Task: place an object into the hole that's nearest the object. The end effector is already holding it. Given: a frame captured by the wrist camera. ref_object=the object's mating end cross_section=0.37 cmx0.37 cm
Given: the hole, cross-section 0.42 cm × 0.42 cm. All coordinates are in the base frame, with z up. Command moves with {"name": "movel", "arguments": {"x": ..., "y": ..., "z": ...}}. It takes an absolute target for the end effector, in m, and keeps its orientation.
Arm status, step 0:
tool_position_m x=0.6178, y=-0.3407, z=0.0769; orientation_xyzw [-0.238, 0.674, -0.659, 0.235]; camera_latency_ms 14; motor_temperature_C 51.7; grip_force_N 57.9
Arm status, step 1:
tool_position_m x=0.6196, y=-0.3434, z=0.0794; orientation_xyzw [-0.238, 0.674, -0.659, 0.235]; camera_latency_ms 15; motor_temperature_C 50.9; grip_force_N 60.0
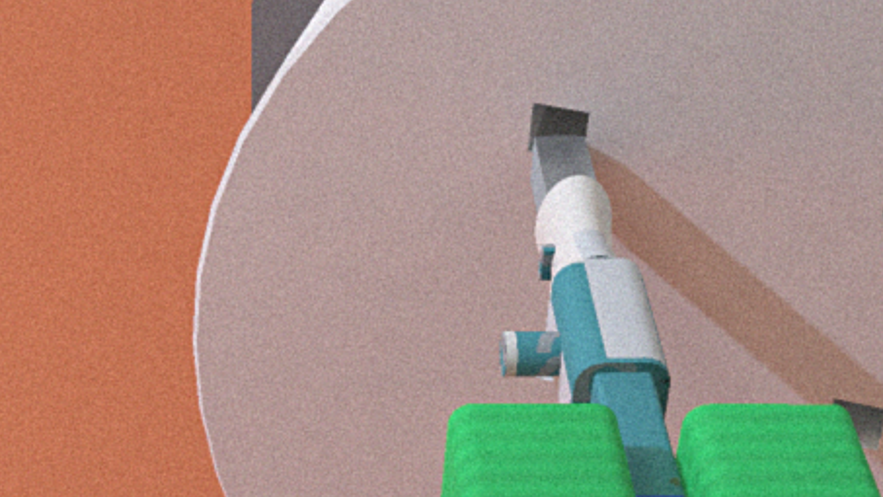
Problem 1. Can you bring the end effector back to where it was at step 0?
{"name": "movel", "arguments": {"x": 0.6178, "y": -0.3407, "z": 0.0769}}

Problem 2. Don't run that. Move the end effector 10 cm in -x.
{"name": "movel", "arguments": {"x": 0.5196, "y": -0.3434, "z": 0.0794}}
